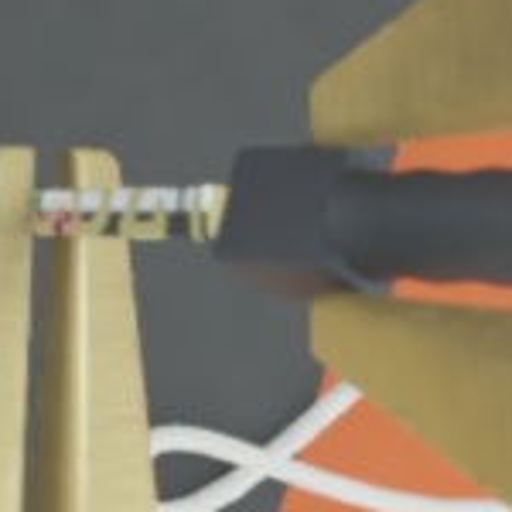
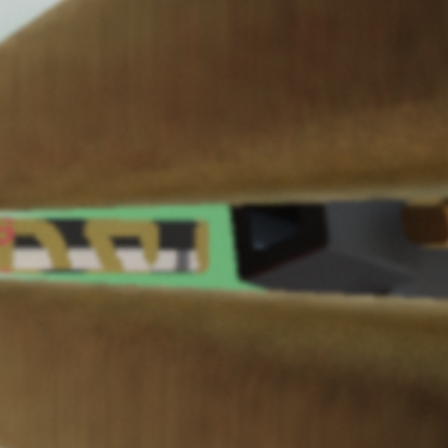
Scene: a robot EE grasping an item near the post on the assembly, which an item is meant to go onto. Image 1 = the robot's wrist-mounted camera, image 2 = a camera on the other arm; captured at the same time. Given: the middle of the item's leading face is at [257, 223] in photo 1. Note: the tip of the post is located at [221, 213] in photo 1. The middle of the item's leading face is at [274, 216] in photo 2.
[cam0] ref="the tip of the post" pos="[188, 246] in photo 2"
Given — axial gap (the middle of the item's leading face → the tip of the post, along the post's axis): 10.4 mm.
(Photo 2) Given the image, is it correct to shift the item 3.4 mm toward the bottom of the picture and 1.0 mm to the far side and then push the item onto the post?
Not yet. Tilt the item's back end 14 deg toward the top of the picture, pivoting on its leading end. Twist it 22 deg counterclockwise, as seen from its back end. Then make that move, and guide it straight on.
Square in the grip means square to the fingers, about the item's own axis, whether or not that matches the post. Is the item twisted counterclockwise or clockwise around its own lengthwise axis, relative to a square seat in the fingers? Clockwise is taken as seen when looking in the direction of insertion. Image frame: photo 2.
Clockwise
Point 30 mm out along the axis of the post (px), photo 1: [426, 214]
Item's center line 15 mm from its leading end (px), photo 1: [387, 225]
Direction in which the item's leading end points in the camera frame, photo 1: [-0.64, 0.01, 0.76]
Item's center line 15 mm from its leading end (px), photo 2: [379, 250]
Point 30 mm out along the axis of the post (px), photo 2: [405, 248]
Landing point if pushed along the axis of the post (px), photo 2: [196, 214]
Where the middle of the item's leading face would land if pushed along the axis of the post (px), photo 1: [195, 223]
